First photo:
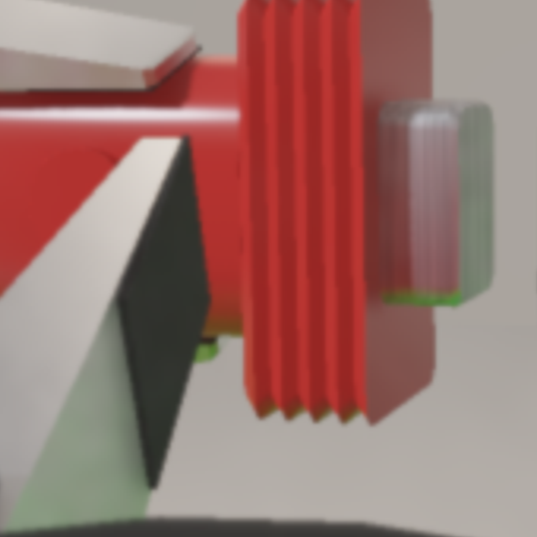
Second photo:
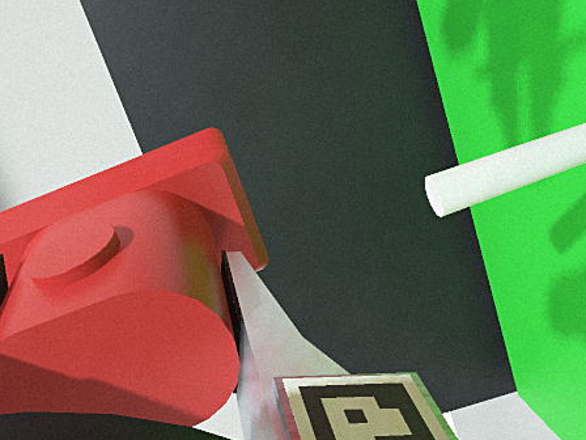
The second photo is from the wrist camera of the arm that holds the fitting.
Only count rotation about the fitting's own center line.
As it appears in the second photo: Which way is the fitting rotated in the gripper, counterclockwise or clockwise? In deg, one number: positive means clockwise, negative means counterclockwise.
-22
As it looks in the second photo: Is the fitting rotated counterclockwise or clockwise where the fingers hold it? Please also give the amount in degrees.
22 degrees counterclockwise
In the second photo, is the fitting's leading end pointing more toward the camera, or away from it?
away
